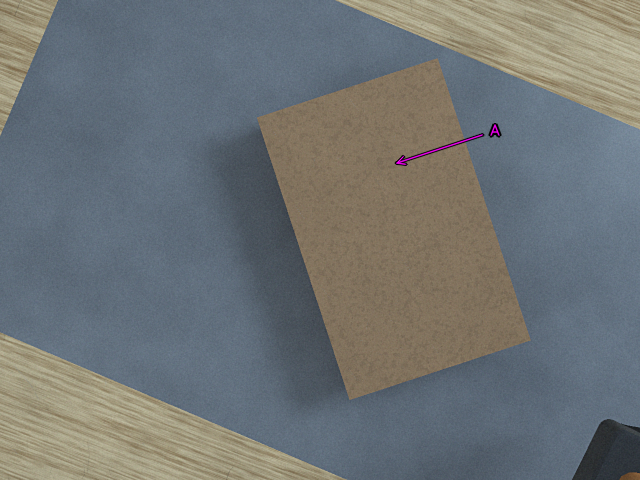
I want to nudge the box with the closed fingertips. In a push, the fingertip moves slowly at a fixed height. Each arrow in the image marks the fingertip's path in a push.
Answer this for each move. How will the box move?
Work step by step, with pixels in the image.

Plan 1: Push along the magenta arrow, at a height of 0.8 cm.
Center of mass: [390, 229]
Path: [482, 134] to [397, 162]
Looking along the push, its line passes 4.3 cm right of the center of mass.
Pushing on the right turns it counterclockwise.
Answer: It slides, and turns counterclockwise by about 20° (seen from above).
